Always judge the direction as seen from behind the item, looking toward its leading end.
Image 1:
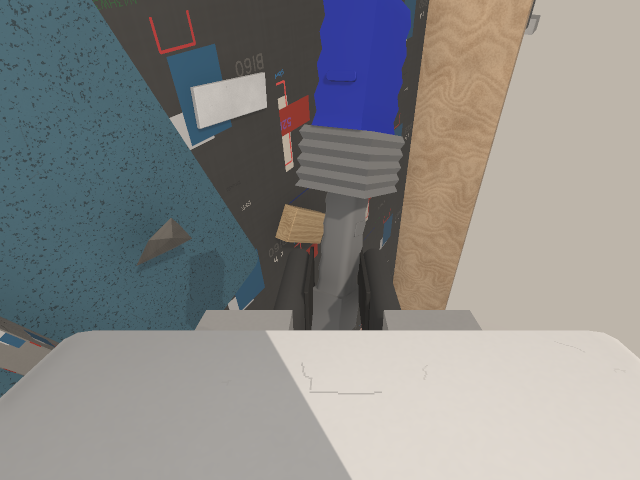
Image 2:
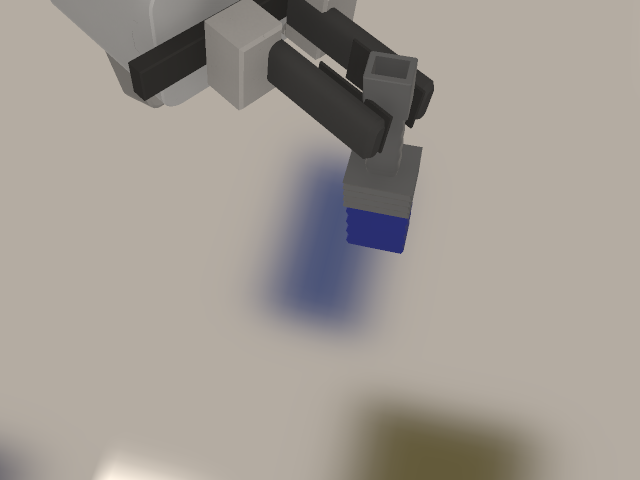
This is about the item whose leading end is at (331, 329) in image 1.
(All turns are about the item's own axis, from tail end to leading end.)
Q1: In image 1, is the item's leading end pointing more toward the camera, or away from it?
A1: Away
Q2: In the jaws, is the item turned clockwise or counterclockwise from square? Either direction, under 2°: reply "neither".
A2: Clockwise
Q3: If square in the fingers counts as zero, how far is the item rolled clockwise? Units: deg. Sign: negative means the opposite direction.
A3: 29
